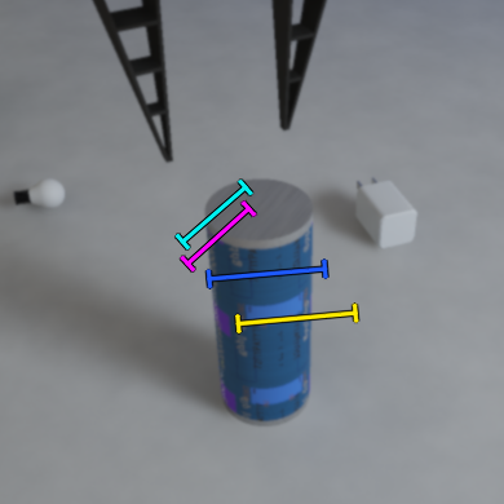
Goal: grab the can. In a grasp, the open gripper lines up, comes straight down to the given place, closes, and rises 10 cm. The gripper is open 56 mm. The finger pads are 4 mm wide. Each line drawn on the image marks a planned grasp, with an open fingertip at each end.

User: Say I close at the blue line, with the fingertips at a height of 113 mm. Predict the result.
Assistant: It slips out as the fingers close.
